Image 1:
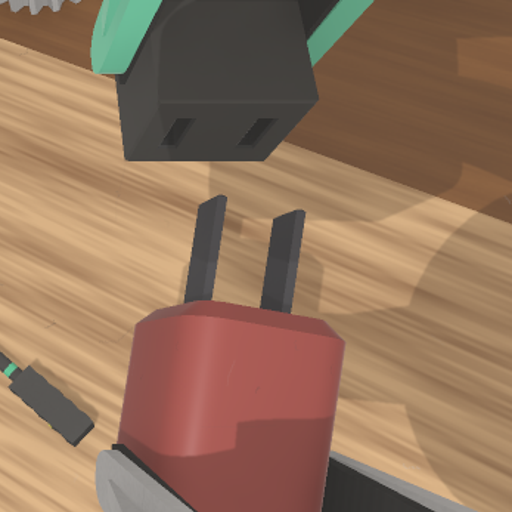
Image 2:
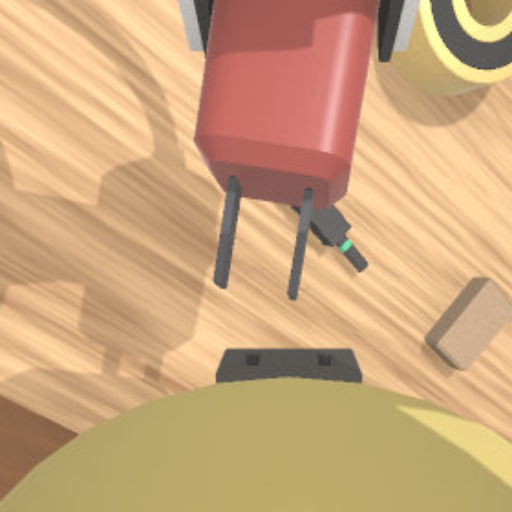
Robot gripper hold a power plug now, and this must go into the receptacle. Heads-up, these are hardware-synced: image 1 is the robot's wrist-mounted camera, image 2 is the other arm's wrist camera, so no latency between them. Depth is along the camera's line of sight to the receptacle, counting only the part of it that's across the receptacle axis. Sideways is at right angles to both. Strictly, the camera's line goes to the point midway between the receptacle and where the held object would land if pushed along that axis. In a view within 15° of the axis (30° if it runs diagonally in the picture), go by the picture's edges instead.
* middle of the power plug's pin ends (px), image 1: (251, 206)
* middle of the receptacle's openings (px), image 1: (215, 134)
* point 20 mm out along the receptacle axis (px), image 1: (234, 247)
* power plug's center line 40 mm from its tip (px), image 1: (213, 454)
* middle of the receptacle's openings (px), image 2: (288, 359)
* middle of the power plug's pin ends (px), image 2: (255, 292)
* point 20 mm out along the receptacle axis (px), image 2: (288, 239)
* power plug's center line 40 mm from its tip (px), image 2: (294, 49)
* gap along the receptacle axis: 11 mm
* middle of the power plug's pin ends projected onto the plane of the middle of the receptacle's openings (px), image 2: (257, 354)
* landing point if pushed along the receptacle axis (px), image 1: (241, 147)
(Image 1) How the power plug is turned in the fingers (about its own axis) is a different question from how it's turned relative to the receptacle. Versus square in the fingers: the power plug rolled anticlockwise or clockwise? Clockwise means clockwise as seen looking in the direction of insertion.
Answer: clockwise
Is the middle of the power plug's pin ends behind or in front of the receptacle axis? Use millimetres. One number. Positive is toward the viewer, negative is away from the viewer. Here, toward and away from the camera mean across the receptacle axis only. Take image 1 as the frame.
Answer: -6
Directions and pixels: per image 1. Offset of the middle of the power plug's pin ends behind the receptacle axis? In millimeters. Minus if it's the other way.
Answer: 6
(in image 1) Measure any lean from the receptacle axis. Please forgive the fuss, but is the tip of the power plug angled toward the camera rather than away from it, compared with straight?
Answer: Yes
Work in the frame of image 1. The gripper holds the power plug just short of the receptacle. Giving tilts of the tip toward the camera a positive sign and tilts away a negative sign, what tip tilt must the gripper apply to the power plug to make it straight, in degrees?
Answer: -9.0°
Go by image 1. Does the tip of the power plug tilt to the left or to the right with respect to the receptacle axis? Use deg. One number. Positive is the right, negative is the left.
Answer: 16.0
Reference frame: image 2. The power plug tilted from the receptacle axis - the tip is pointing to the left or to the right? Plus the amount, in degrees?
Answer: left, 10.1 degrees
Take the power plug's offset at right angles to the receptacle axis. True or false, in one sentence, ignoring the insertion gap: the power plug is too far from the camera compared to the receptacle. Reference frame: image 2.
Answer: True, it is too far from the camera.
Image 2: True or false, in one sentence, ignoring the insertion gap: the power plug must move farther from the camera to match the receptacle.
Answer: False, it must not move farther from the camera.
